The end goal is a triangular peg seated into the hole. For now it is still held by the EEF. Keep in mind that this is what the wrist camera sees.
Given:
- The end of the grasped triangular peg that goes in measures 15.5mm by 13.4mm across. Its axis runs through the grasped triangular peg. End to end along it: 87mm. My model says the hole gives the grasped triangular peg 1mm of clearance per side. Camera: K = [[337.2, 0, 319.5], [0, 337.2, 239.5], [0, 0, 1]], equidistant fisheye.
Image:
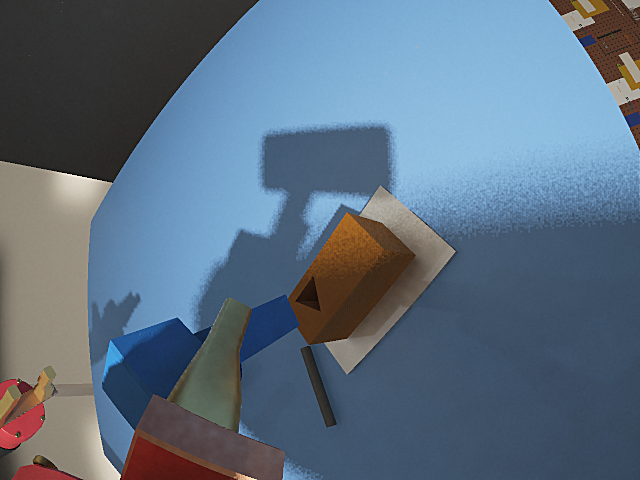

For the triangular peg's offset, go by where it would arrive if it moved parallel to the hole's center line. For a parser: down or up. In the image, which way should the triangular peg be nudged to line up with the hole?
up
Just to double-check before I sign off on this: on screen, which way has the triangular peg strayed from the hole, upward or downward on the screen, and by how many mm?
Downward, 7.9 mm
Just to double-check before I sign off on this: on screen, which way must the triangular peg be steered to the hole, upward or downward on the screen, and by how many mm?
Upward, 7.9 mm
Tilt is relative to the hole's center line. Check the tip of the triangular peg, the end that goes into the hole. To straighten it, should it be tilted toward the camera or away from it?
Toward the camera
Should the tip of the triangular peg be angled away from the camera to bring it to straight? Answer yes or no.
no
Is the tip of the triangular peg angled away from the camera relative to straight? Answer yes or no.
yes
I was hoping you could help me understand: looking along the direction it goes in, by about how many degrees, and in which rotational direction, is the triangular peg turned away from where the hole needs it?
4° counterclockwise
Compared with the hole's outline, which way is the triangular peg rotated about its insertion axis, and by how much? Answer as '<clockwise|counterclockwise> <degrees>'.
counterclockwise 4
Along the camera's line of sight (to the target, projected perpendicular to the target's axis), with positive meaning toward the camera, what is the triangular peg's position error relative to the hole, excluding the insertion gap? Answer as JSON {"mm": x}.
{"mm": 5.4}
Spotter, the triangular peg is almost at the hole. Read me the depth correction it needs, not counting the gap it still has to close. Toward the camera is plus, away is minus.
-5.4 mm
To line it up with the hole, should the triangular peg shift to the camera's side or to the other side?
the other side
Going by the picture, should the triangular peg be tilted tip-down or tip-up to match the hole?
tip-down
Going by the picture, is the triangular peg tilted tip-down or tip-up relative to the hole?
tip-up
